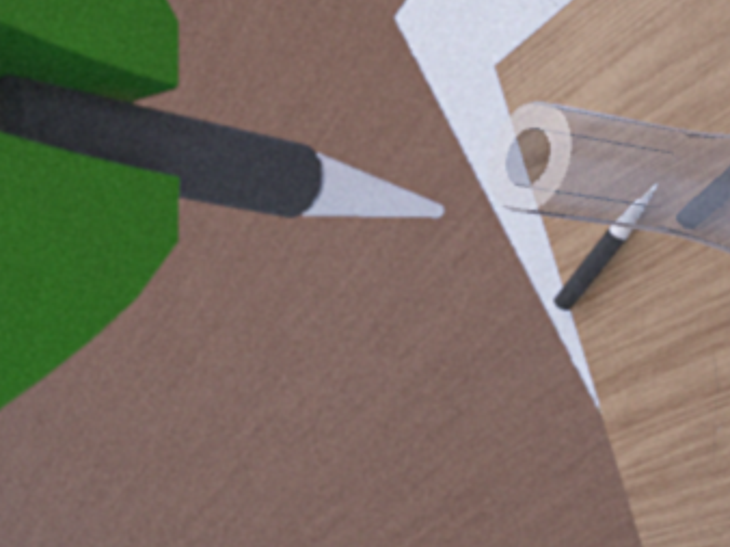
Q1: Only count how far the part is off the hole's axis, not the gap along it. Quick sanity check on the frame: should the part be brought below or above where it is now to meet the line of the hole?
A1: Above

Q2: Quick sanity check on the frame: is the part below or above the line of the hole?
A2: Below

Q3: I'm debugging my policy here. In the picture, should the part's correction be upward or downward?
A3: Upward

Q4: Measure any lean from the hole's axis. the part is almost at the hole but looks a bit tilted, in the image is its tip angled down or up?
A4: its tip is angled down.

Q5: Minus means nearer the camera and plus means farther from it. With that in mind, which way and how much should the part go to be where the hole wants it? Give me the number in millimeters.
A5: +6.7 mm

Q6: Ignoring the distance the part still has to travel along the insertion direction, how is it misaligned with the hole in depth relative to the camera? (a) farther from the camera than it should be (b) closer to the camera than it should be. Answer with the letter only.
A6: b

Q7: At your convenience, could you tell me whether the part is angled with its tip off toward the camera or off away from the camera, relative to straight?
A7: Away

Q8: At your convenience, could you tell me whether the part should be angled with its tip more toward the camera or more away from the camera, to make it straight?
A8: Toward
